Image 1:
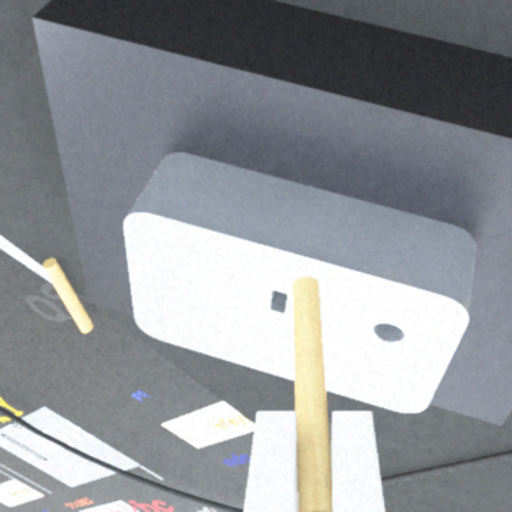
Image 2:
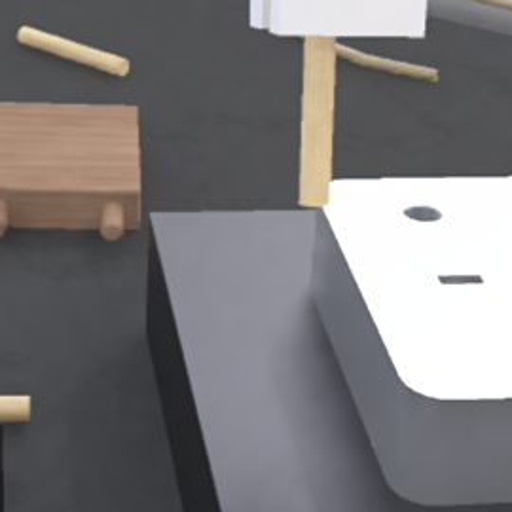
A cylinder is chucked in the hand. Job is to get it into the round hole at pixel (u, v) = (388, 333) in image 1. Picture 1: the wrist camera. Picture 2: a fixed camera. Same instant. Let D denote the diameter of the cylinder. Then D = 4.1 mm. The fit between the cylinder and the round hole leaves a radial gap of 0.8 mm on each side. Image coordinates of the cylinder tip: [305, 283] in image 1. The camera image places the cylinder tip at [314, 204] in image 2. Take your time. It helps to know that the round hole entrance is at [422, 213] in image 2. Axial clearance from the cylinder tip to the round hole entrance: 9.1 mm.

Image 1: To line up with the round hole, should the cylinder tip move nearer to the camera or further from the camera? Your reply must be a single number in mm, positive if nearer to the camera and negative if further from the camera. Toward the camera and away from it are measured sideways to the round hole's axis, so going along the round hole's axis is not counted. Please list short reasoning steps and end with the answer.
Image 1: tip at [305, 283], round hole at [388, 333]
Image 2: tip at [314, 204], round hole at [422, 213]
Let g be the gap along the axis, d the offset away from image 1's camera, and s the offset to the right in image 1
s ≈ -14.7 mm
In image 1 it looks -4.1 mm out along the axis: 0.83 g + 0.56 d + 0.04 s = -4.1
In image 2 it looks -14.4 mm across the axis (right is positive): 0.95 d - 0.31 s = -14.4
Solving: g = 9.2 mm, d = -20.0 mm
=> -20.0
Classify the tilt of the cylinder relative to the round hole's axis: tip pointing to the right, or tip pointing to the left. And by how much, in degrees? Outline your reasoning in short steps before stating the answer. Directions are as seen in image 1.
Tip at [305, 283]
30 mm back along its center line: [315, 500]
If it were straight, that would be at [237, 486]
The difference has a component of 78.5 px to the right
At about 8.67 px/mm, that's 78.5 / 8.67 = 9.1 mm
Its back end leans asin(9.1 / 30) = 18° that way, so its tip points to the left
=> 18° left
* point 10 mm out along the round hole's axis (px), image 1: [377, 384]
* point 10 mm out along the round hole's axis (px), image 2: [430, 150]
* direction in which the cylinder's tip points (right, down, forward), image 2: [-0.03, 0.98, 0.21]
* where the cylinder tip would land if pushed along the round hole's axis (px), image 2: [308, 264]
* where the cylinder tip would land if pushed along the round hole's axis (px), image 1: [320, 238]
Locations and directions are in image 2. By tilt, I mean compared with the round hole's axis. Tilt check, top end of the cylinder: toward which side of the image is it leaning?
Left
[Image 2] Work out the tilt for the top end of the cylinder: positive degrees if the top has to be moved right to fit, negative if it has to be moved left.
+4°
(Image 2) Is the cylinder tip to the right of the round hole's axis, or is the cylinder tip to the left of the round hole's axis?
left
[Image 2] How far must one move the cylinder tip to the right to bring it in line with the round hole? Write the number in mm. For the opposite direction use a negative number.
15.1
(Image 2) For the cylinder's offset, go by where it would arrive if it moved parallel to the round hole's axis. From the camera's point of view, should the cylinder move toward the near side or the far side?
Toward the far side.
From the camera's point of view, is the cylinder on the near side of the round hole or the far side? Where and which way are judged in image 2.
The near side.
